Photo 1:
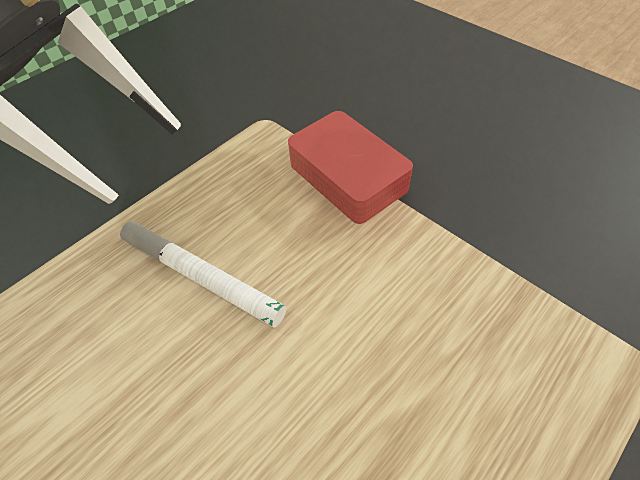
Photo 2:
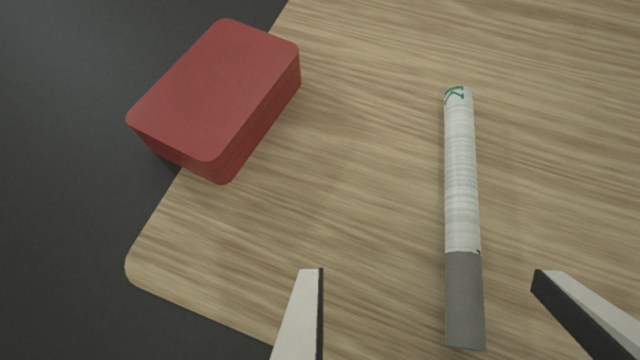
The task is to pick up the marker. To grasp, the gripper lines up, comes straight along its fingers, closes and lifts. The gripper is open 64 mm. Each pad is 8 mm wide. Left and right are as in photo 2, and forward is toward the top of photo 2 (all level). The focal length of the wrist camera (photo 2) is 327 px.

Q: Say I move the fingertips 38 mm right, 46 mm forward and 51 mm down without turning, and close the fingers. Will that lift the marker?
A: Yes

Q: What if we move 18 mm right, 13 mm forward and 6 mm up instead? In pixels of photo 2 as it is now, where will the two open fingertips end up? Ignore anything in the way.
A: [381, 231] and [590, 232]

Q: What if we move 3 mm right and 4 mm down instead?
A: [332, 280] and [534, 281]

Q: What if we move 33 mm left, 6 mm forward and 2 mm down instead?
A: [220, 260] and [418, 261]

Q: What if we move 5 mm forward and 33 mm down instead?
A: [324, 279] and [483, 280]

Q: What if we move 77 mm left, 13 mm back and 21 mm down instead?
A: [105, 326] and [286, 327]

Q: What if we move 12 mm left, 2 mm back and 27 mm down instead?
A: [293, 296] and [462, 297]
